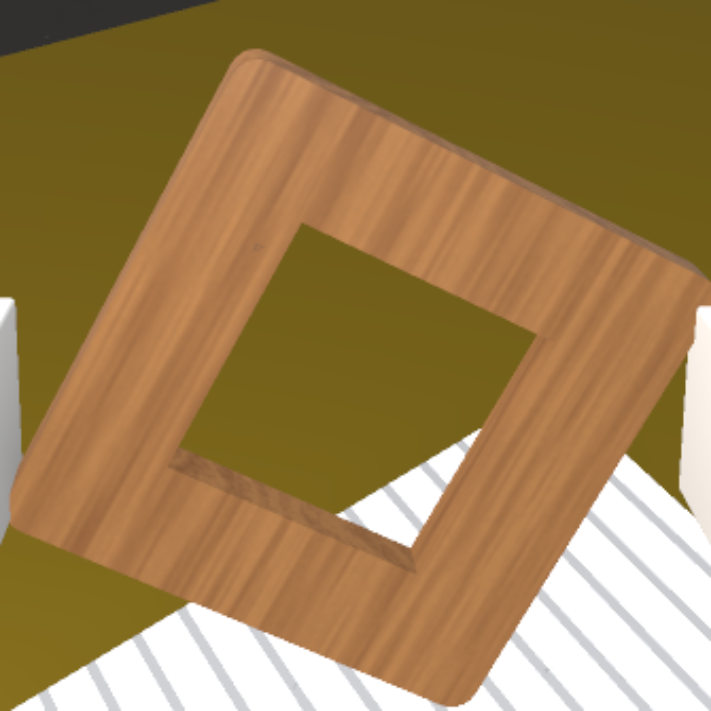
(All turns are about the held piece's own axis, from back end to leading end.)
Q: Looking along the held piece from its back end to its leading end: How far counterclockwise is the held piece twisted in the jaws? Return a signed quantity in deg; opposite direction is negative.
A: -27.7
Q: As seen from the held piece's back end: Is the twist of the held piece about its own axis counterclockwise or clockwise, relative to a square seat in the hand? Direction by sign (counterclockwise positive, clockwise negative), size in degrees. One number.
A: -27.7
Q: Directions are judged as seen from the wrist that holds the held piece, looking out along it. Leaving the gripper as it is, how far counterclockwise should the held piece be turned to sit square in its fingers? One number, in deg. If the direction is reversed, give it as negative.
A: 27.7
